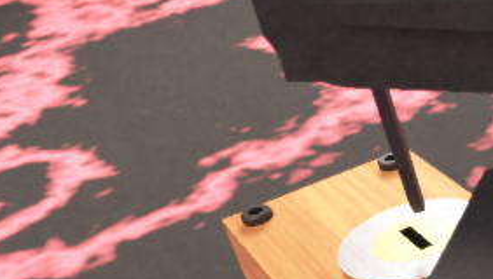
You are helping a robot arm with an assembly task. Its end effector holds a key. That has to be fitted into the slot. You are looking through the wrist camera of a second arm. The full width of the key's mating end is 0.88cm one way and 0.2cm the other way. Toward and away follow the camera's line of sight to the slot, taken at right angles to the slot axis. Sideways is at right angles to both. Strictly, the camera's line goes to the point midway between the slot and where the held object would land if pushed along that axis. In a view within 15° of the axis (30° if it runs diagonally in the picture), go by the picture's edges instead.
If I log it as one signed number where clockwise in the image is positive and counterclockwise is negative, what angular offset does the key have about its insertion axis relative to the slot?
23°

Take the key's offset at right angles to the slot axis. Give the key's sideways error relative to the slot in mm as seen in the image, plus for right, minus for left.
+2.0 mm

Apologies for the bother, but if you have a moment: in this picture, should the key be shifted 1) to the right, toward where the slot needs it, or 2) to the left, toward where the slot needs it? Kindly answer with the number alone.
2

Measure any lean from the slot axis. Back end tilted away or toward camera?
away

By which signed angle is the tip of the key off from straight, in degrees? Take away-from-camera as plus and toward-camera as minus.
-5°

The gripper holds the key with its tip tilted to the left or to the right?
The tip is tilted to the right.

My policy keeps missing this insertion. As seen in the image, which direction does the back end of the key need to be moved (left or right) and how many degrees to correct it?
Right, 2 degrees
